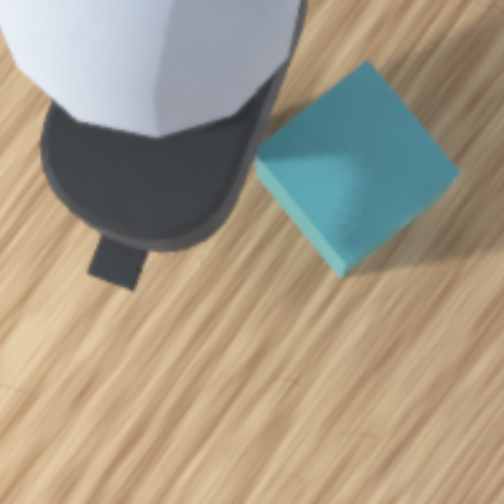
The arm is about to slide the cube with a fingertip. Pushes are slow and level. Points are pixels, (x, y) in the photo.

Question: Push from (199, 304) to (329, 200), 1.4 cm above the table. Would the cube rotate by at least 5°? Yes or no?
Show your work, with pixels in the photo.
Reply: In the photo, it goes mostly right.
The center of mass is at (353, 174). Projected to the push's height, it's at (351, 180).
The push's line passes through the center of mass.
Pushing right, through the center of mass, slides it with almost no turn.
Answer: No
